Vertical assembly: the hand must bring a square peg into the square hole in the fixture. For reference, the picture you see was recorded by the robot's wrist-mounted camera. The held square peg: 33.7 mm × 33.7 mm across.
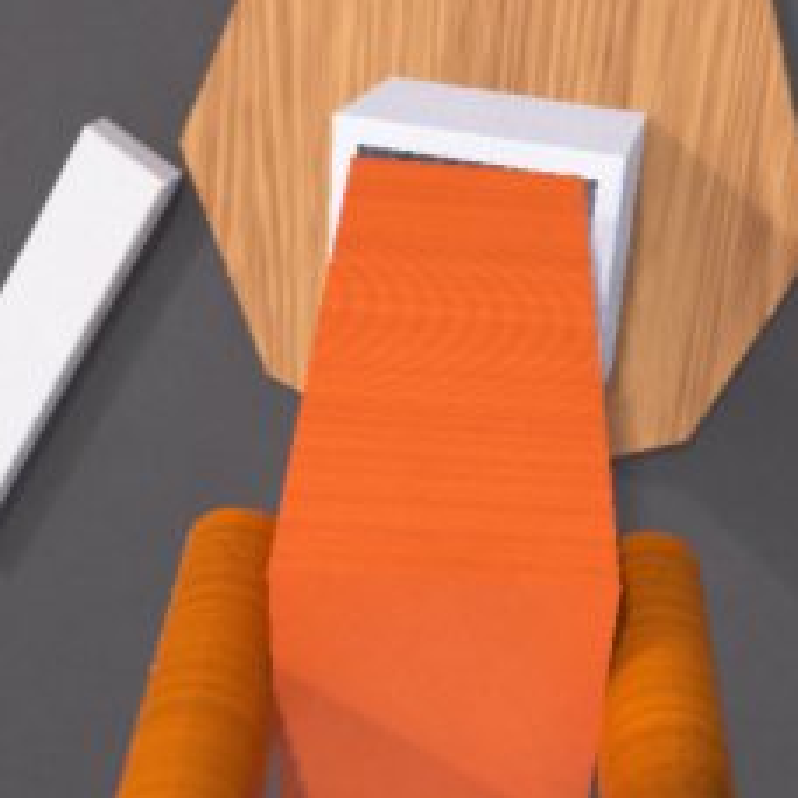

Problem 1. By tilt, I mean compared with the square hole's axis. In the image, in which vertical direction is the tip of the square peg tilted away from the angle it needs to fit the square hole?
Up

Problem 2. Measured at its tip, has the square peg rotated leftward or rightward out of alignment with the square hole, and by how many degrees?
Leftward, 9°

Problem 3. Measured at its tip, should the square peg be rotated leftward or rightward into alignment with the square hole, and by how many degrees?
Rightward, 9°

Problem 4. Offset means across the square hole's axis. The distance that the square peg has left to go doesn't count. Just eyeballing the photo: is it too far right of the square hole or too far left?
It's too far right.

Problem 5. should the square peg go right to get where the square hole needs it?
no

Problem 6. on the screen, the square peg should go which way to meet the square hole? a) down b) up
a

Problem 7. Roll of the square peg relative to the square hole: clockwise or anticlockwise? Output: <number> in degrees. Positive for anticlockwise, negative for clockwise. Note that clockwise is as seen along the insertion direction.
1

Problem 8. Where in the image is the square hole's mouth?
[466, 281]

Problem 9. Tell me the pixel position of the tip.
[462, 271]

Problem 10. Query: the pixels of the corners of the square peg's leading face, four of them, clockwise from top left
[350, 156], [583, 174], [562, 375], [350, 361]

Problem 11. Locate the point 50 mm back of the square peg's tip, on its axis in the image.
[452, 455]

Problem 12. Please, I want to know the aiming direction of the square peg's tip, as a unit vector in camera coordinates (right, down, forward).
[-0.03, -0.65, 0.76]

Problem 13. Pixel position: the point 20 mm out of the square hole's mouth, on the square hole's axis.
[441, 318]

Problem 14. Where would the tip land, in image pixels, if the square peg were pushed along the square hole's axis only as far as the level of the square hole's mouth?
[478, 249]

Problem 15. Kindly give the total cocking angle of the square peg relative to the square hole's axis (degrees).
15°
